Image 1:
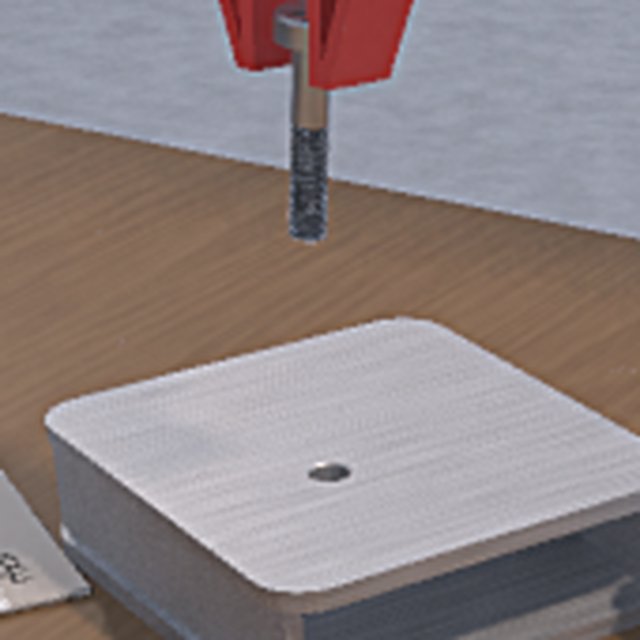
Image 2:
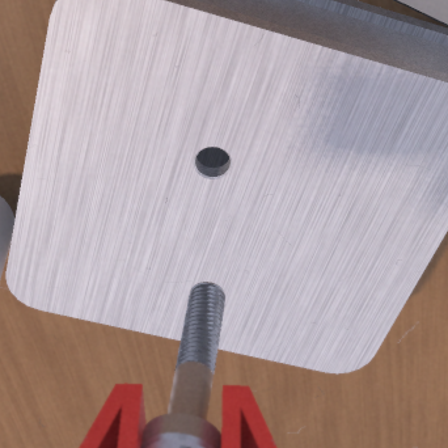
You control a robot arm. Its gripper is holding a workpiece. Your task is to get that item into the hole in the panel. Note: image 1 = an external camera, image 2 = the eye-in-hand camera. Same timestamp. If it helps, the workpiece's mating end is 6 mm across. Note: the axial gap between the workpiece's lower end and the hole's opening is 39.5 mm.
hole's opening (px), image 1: (329, 471)
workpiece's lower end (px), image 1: (307, 235)
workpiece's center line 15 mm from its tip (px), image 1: (309, 138)
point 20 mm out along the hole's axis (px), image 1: (321, 354)
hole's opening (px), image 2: (212, 163)
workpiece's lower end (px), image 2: (207, 294)
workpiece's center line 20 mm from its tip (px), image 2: (191, 387)
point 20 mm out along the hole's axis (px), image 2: (210, 226)
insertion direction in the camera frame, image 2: [0.01, -0.70, 0.72]
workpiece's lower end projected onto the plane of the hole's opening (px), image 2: (212, 158)
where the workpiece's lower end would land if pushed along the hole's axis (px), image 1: (325, 474)

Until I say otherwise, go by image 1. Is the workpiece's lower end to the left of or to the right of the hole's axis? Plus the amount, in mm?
1 mm left

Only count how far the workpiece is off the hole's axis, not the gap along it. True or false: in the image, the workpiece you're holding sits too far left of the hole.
True

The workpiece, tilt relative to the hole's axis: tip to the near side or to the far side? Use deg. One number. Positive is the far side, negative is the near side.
2

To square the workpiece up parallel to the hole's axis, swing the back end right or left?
left

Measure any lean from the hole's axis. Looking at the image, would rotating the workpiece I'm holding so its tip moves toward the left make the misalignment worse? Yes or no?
Yes

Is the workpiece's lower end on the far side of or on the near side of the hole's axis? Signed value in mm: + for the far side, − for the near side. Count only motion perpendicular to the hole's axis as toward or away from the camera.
-1

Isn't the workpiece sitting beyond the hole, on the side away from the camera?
No

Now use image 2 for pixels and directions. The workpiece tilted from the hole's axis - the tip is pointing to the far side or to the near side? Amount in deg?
2 degrees to the near side

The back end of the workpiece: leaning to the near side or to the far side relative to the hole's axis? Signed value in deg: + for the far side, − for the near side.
2
